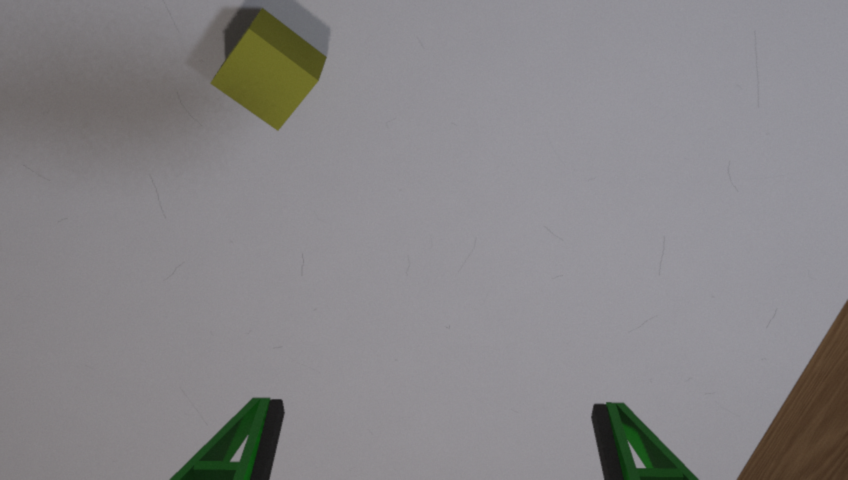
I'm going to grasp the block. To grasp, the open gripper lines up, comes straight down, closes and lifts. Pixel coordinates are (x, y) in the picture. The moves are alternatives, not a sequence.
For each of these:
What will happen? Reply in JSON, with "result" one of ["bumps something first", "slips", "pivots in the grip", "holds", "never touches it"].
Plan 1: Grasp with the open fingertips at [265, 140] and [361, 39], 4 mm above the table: {"result": "slips"}
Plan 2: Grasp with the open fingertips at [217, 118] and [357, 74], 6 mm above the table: {"result": "slips"}
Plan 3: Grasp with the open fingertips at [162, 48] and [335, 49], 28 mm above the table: {"result": "never touches it"}
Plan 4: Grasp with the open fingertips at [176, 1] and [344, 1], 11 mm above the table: {"result": "never touches it"}
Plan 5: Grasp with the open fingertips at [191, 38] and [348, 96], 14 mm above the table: {"result": "holds"}
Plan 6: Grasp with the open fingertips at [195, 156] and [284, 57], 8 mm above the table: {"result": "bumps something first"}
